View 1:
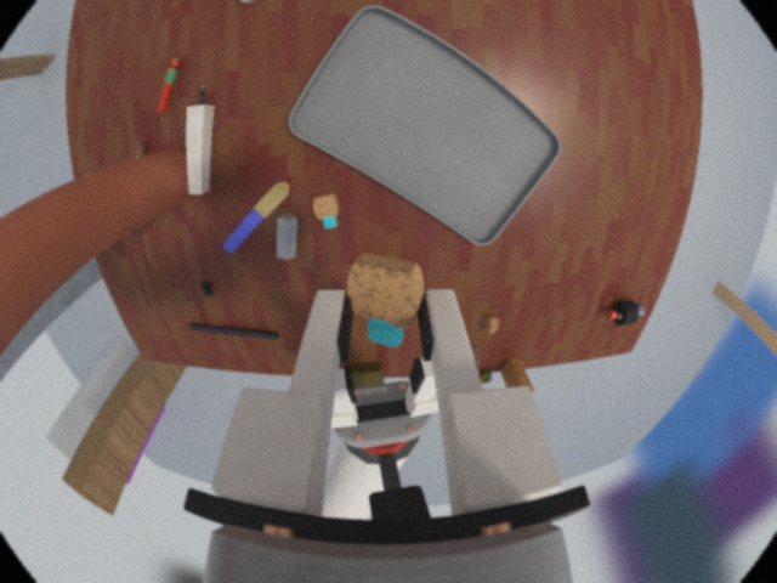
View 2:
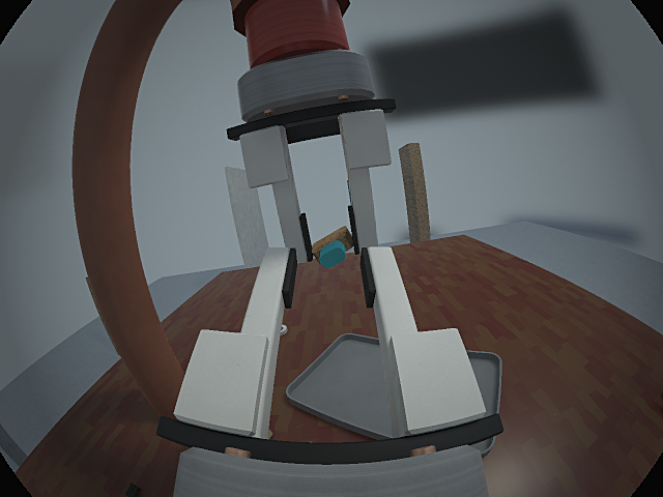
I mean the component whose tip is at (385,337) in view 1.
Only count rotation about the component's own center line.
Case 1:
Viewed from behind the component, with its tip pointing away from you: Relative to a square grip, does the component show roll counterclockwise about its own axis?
No

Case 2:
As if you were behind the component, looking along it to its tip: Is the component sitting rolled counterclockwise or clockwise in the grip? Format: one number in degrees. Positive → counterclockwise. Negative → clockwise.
-22

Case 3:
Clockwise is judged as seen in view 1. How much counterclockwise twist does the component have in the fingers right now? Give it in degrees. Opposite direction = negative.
-22

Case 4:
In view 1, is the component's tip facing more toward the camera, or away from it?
Away
